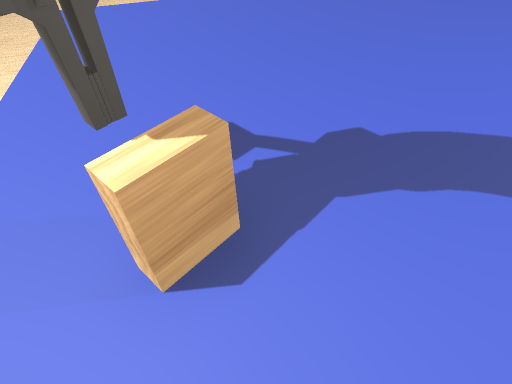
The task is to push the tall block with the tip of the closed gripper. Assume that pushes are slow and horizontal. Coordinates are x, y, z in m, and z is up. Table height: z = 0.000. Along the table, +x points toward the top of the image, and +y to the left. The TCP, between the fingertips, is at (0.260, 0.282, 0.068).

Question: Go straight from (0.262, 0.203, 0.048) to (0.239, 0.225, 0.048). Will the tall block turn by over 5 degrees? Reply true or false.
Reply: false
